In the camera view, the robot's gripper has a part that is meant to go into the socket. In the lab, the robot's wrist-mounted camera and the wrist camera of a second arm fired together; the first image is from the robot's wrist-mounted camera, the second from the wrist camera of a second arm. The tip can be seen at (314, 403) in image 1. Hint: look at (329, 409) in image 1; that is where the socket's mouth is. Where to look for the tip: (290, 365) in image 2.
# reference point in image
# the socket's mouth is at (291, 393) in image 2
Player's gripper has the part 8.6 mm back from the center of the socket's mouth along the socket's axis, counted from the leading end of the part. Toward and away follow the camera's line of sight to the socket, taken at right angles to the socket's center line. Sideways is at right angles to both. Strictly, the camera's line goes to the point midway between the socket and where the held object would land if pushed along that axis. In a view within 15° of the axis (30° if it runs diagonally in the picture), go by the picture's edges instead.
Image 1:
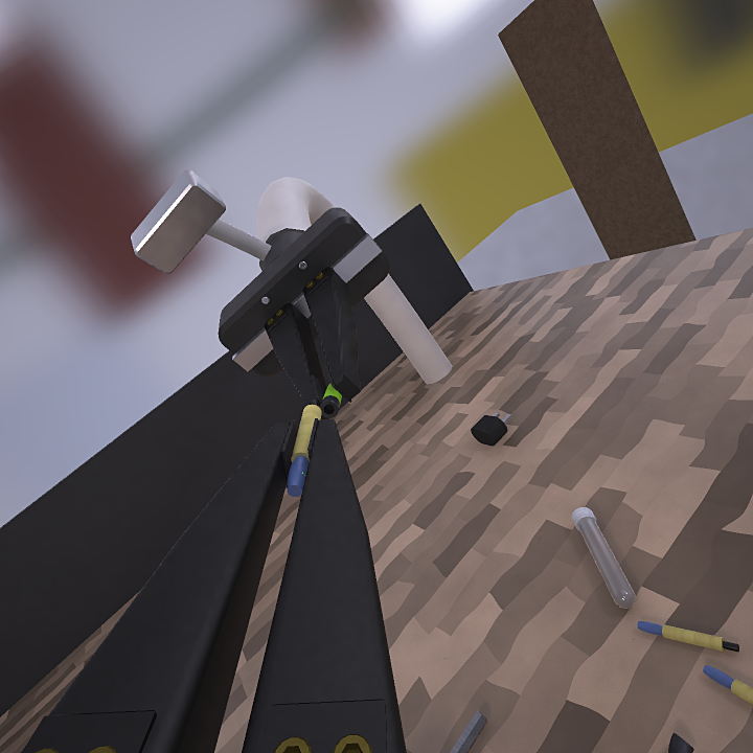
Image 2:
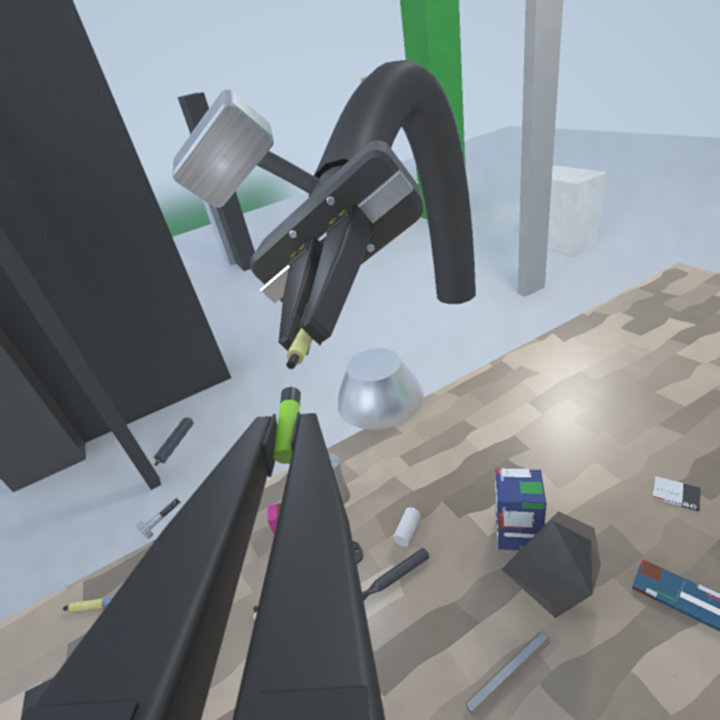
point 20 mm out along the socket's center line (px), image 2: (294, 360)
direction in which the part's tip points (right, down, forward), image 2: [-0.15, 0.51, -0.85]
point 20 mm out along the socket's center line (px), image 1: (324, 425)
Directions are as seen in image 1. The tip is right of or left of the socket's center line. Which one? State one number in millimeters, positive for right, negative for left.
-6.4
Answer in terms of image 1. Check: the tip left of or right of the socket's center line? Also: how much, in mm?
left, 6.4 mm
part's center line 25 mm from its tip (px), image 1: (306, 440)
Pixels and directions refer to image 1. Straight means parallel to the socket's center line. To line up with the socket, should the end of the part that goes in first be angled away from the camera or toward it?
away
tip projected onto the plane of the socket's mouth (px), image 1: (317, 397)
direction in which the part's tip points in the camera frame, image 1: [0.02, -0.48, 0.88]
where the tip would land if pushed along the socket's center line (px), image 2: (289, 380)
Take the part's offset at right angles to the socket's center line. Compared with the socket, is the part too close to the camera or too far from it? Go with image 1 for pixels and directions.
Too close
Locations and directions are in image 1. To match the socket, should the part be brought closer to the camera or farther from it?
Farther
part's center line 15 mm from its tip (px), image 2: (299, 347)
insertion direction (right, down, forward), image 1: [0.01, -0.24, 0.97]
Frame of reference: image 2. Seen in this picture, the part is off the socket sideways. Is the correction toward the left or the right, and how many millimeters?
Toward the right, 1.3 mm
